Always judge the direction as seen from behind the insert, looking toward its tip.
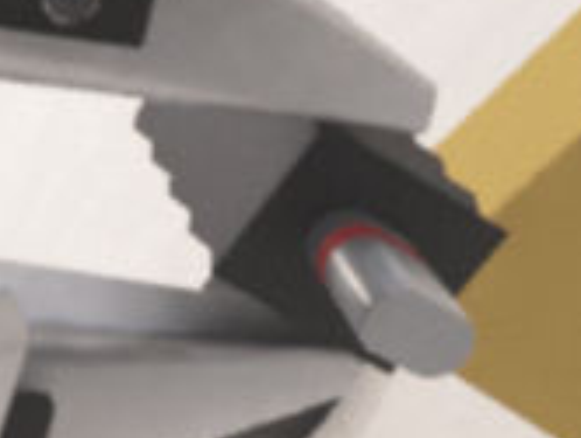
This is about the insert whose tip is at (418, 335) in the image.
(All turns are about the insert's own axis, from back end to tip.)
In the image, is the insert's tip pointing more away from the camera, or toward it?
toward

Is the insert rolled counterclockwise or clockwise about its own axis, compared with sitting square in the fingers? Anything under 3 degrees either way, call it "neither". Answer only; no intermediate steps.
counterclockwise
